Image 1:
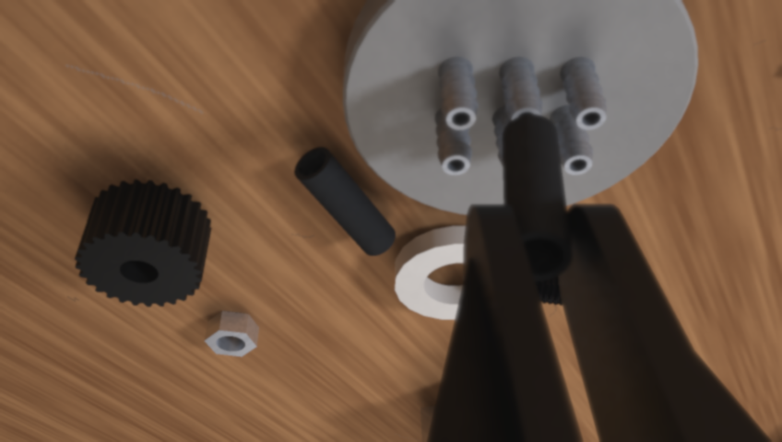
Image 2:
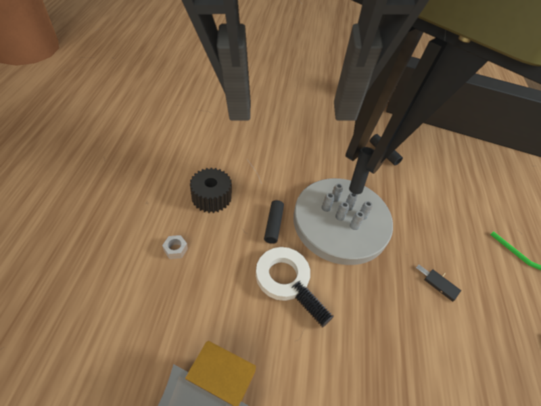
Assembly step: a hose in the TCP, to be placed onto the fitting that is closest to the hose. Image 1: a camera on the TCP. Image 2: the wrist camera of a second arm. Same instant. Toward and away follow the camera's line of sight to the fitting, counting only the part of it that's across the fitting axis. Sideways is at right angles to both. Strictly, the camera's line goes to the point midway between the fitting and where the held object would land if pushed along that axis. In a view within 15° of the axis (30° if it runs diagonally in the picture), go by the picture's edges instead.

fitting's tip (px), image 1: (526, 118)
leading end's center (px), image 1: (529, 136)
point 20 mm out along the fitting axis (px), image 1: (543, 203)
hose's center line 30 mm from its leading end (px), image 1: (538, 254)
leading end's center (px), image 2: (355, 190)
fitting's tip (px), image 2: (353, 194)
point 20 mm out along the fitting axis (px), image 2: (362, 174)
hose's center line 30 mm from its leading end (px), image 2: (367, 151)
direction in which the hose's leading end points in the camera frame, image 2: [-0.09, 0.75, 0.65]
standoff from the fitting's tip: 4.6 mm
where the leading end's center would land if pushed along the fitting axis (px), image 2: (353, 194)
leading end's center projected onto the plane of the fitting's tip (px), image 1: (526, 118)

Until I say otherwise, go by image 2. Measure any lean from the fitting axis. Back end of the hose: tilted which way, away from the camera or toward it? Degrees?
Away from the camera, 10.1°

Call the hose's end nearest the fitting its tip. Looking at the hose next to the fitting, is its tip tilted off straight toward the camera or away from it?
Its tip is tilted off toward the camera.

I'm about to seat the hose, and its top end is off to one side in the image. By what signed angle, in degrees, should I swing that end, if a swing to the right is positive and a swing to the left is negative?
4.5°

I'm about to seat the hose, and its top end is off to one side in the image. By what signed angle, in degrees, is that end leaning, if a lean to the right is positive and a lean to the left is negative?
-4.5°

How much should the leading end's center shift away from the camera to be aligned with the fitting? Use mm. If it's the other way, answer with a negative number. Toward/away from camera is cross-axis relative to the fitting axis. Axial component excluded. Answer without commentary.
-0.2
